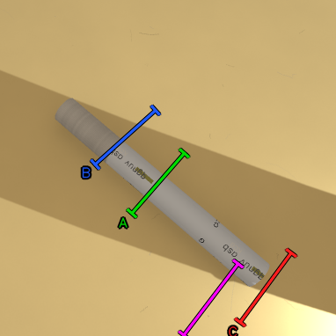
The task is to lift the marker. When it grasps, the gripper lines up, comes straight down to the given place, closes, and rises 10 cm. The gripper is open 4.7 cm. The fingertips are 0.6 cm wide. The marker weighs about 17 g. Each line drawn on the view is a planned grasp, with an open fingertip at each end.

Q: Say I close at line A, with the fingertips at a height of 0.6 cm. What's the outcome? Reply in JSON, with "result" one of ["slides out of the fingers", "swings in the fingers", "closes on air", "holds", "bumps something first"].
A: {"result": "holds"}
